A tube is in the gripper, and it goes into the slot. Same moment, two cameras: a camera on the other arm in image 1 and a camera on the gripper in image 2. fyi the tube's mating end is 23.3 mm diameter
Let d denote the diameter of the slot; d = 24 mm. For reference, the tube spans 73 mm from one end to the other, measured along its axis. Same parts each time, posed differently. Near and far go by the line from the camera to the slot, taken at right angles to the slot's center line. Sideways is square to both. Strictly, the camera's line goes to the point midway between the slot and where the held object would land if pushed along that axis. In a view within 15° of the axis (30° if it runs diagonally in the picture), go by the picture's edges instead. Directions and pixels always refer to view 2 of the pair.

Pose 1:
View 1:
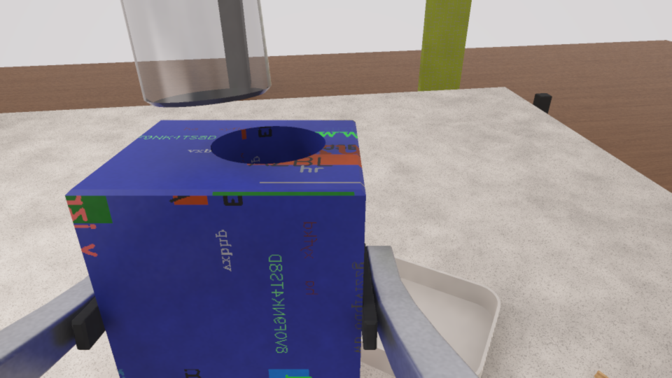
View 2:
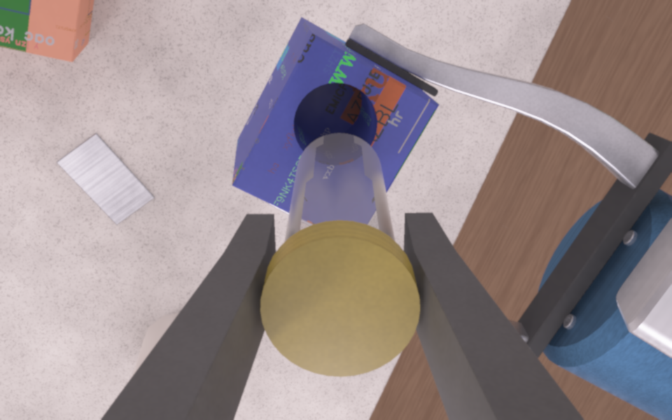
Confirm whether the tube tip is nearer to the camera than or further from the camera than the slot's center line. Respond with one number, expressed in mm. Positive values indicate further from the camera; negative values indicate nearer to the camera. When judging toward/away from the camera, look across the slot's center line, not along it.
10

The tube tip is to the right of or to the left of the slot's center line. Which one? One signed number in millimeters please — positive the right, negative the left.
-4

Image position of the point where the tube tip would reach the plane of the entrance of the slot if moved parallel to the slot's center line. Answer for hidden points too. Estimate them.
(335, 161)

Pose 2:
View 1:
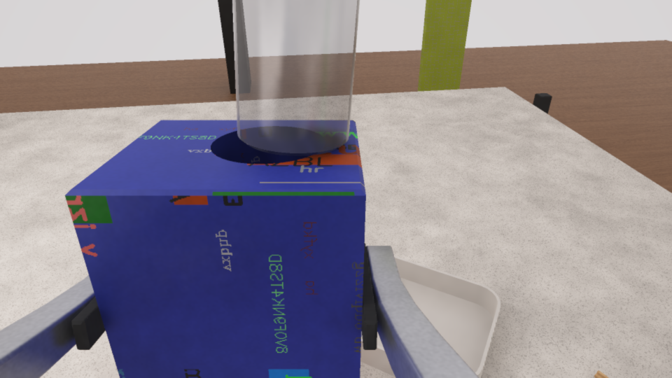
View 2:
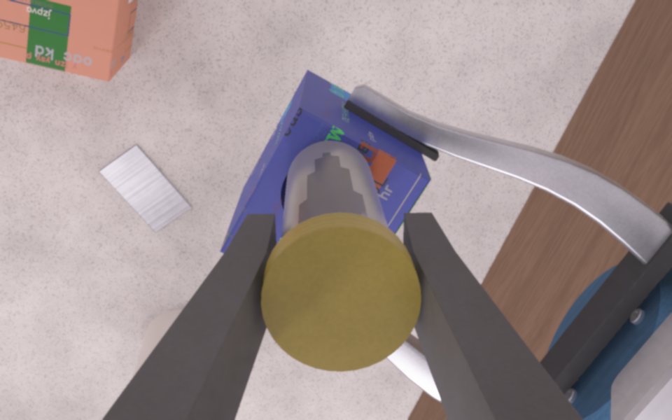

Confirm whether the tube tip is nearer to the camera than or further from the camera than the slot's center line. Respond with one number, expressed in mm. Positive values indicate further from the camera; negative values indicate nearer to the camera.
-5

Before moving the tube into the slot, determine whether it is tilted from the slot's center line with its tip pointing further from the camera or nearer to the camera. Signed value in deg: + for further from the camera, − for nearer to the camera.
3

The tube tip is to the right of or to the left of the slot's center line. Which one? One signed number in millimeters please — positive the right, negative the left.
2

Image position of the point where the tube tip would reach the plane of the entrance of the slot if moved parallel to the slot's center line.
(329, 180)

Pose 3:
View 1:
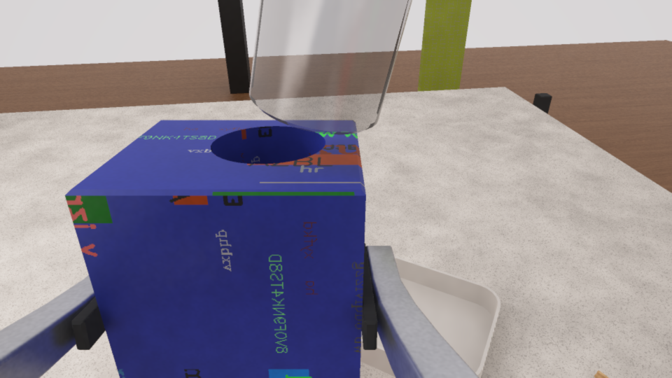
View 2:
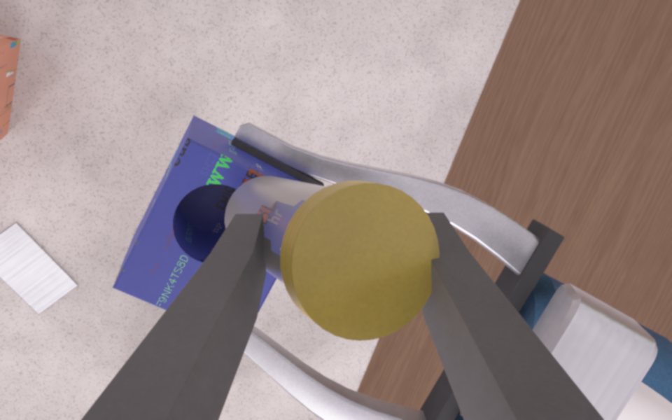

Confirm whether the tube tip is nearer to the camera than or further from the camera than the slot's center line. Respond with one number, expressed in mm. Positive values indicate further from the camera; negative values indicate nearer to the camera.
-3

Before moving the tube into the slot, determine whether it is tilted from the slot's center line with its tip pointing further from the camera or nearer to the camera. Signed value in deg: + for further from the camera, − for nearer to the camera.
7

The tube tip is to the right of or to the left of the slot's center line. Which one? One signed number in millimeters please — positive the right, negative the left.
14

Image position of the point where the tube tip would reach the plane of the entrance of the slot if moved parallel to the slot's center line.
(263, 209)

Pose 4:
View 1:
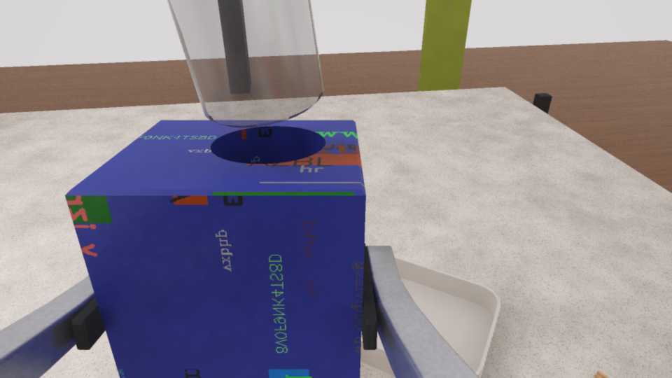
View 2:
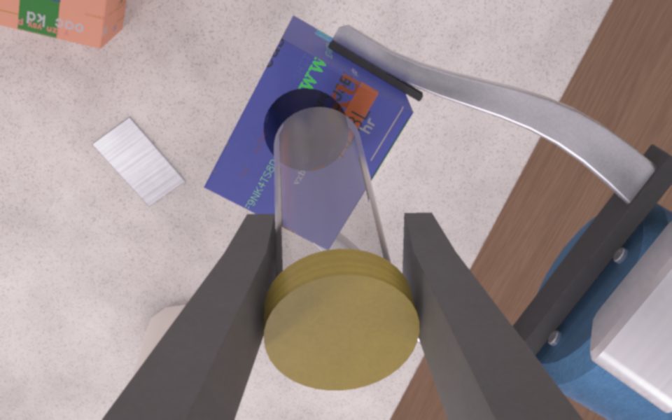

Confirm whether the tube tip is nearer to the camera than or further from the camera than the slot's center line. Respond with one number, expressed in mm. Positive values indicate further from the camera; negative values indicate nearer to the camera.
1

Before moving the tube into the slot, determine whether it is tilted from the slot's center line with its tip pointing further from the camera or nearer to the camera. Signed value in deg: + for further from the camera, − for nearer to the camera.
-10

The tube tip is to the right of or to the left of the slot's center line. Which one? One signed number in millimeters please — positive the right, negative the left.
4

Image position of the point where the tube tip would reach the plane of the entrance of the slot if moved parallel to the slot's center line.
(318, 135)
